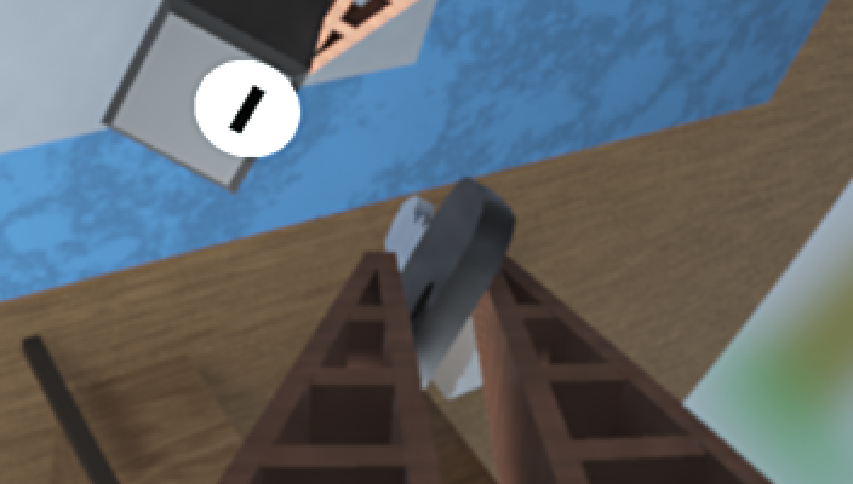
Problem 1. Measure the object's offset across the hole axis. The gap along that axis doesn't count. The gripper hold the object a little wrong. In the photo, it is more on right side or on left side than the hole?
Right side

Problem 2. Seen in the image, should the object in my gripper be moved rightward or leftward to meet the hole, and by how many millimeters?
Leftward, 23 mm

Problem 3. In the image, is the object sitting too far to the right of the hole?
Yes

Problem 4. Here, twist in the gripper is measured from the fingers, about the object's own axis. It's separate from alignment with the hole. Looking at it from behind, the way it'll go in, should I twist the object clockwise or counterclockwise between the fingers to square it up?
counterclockwise

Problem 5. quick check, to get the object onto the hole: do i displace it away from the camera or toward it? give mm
toward the camera, 5 mm

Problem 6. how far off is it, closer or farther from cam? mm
farther, 5 mm

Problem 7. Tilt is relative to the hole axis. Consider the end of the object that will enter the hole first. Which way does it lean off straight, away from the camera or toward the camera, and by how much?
Away from the camera, 20°

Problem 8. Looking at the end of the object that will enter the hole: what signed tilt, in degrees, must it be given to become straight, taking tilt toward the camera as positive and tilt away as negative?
20°

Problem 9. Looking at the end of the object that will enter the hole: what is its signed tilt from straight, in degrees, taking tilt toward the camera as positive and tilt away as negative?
-20°
